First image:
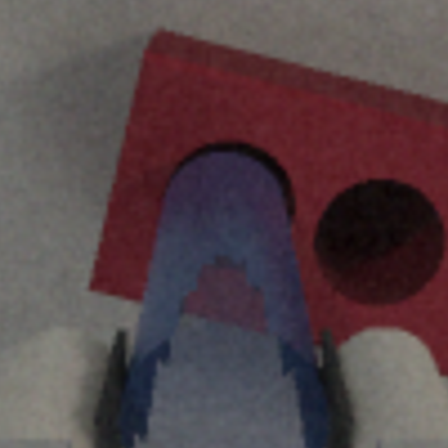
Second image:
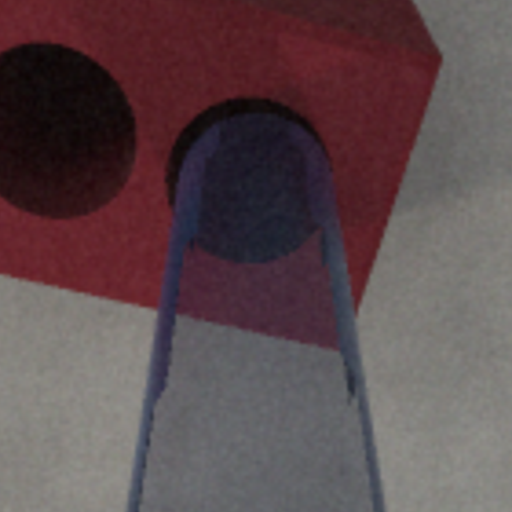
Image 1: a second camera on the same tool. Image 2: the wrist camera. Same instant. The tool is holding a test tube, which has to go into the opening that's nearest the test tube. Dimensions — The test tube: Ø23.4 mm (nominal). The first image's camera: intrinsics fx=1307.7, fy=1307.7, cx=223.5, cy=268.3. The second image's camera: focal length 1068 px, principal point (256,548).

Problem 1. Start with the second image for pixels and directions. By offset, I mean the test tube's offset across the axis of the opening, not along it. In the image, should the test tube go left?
Yes
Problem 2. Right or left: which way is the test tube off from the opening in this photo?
It's off to the right.
